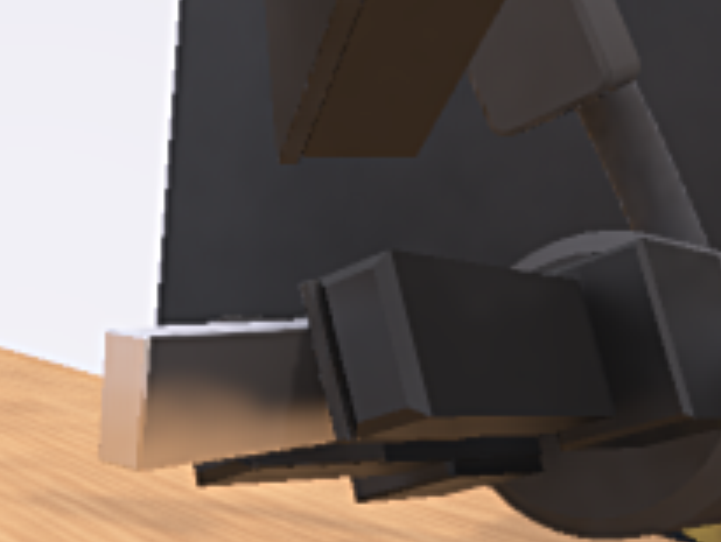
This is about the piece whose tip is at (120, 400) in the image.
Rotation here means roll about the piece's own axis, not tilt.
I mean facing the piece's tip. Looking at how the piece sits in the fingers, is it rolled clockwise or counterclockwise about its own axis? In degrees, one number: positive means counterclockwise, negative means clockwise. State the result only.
-24
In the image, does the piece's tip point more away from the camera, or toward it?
toward
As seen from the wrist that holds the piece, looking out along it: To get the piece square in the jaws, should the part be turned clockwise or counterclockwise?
clockwise
